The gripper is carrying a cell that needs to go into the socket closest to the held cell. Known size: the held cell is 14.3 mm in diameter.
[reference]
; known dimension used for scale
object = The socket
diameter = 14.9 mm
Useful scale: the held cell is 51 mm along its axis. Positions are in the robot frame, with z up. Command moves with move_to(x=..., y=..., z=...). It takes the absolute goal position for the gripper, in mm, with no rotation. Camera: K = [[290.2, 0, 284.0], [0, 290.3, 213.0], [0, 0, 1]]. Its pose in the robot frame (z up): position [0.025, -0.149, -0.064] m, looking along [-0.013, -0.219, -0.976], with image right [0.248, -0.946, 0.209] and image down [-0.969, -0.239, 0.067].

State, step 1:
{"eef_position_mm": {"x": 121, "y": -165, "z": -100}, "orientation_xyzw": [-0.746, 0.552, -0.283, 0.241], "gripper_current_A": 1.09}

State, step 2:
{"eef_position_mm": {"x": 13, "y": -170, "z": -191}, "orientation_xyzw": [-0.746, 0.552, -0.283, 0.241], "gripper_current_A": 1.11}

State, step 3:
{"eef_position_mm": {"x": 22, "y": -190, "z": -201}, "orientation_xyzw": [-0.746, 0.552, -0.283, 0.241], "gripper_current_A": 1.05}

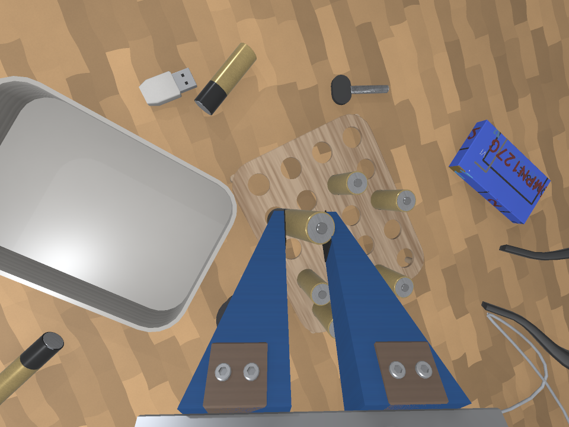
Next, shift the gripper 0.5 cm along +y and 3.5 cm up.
move_to(x=22, y=-185, z=-166)

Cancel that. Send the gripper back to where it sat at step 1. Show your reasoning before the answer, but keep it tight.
Now at {"x": 22, "y": -190, "z": -201}
Move by {"x": 99, "y": 25, "z": 101}
x: 22 + 99 = 121
y: -190 + 25 = -165
z: -201 + 101 = -100
Answer: move_to(x=121, y=-165, z=-100)
